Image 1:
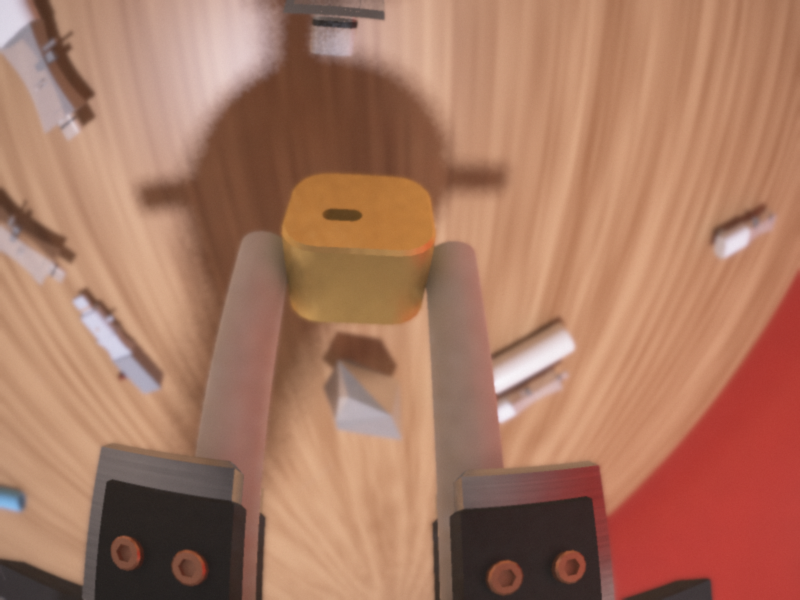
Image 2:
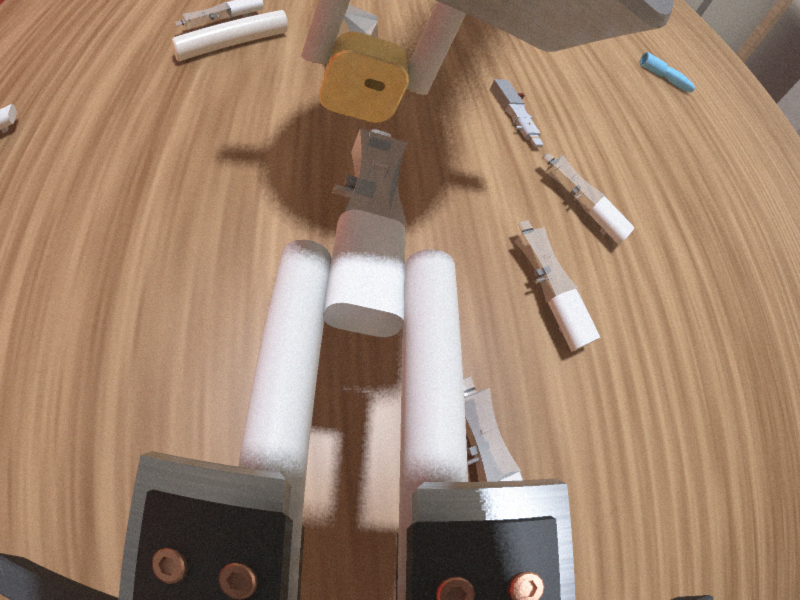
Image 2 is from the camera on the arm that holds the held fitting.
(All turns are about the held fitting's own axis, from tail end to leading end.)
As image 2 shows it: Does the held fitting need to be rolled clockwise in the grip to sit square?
No

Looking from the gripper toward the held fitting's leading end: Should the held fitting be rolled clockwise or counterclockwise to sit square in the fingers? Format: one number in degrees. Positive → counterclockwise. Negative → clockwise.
15

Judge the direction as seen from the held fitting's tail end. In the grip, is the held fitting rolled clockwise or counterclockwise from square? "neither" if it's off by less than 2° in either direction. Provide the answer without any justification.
Clockwise

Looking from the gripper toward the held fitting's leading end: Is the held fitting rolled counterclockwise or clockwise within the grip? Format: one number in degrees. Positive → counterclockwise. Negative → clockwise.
-15
